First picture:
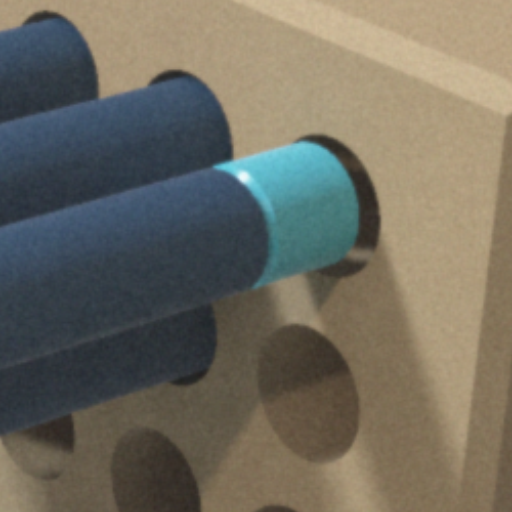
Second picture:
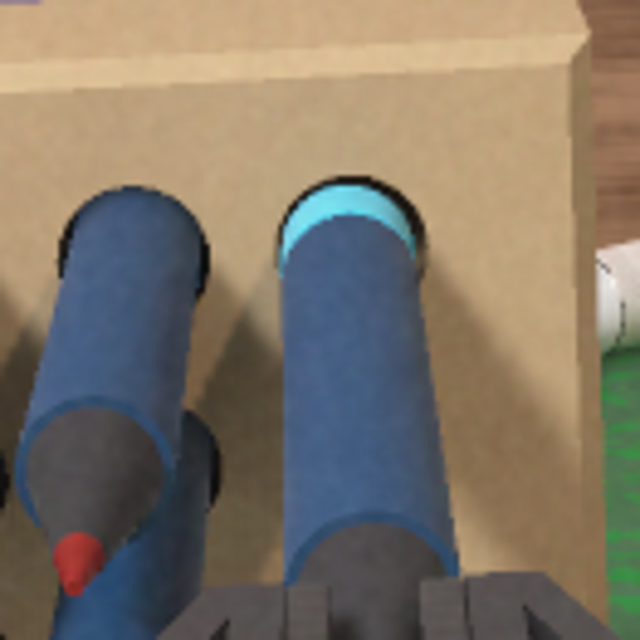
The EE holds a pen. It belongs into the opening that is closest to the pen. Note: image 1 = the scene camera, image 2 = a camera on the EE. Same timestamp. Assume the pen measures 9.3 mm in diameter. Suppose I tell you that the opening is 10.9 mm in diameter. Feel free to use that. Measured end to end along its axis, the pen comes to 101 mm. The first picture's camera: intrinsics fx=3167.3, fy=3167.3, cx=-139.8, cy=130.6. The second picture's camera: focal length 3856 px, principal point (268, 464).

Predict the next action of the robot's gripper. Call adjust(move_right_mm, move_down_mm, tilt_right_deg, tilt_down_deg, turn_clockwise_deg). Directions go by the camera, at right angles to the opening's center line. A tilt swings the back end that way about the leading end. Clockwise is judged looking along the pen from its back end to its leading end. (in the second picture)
adjust(0.3, 0.3, 0, 0, 0)
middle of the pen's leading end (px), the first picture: (322, 201)
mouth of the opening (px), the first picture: (326, 206)
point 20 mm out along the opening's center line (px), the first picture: (124, 266)
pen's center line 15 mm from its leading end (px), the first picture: (173, 245)
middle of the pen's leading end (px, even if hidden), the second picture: (347, 246)
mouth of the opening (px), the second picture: (351, 250)
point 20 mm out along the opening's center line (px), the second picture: (355, 318)
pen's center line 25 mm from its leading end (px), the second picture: (353, 333)
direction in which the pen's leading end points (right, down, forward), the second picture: [0.00, -0.28, 0.96]
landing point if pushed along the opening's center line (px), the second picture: (347, 245)
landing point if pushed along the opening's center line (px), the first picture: (324, 200)
